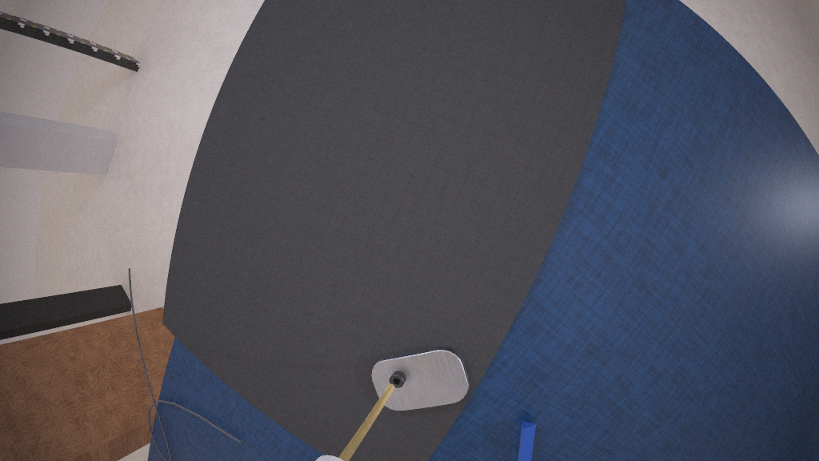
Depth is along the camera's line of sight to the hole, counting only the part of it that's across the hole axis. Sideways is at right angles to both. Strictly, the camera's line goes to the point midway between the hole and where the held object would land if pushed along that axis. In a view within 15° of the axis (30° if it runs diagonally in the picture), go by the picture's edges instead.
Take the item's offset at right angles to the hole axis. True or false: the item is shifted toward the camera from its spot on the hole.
True

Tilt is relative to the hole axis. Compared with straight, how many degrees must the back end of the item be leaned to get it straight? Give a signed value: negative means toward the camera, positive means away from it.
+3°
